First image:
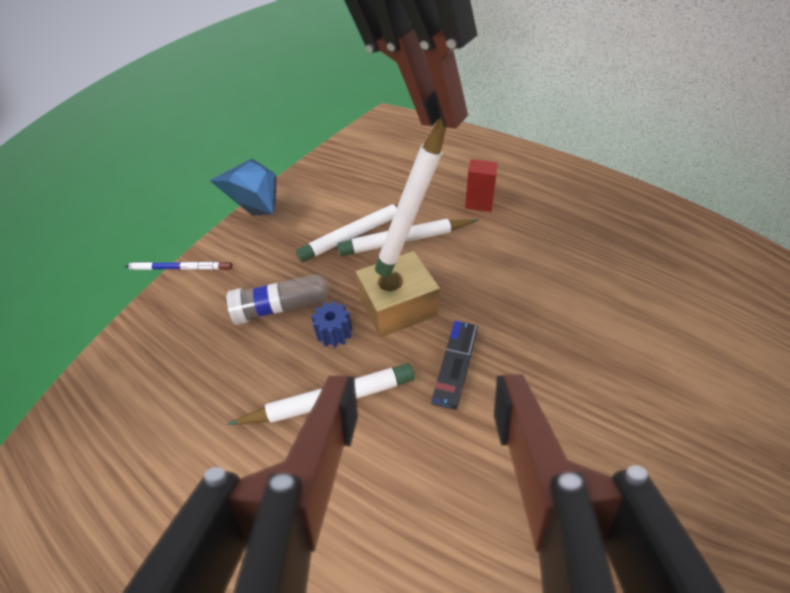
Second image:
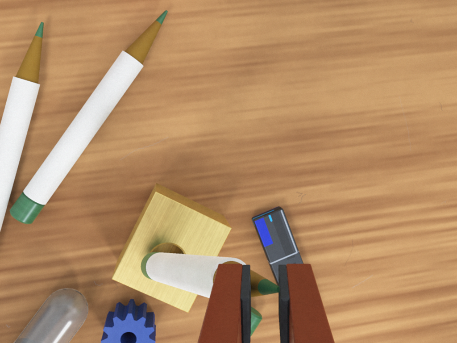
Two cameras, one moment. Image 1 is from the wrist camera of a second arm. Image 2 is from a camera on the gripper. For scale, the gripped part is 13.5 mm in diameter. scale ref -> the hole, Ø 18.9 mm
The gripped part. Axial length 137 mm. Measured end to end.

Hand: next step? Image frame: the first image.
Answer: Swing the gripped part's tail end 19.5 degrees left, pivoting on its leading end. Shift the gripped part 5 mm right and 5 mm closer to the camera. Then push it straight in.
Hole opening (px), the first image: (390, 281)
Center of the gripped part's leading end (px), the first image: (382, 270)
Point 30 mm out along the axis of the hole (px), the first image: (388, 252)
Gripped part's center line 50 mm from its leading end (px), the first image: (403, 219)
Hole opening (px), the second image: (167, 262)
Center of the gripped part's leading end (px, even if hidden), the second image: (153, 265)
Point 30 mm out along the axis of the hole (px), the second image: (168, 281)
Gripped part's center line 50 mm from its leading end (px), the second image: (180, 270)
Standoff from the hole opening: 6 mm
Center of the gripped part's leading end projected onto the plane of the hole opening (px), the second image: (153, 261)
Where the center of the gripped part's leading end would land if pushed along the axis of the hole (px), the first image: (383, 276)
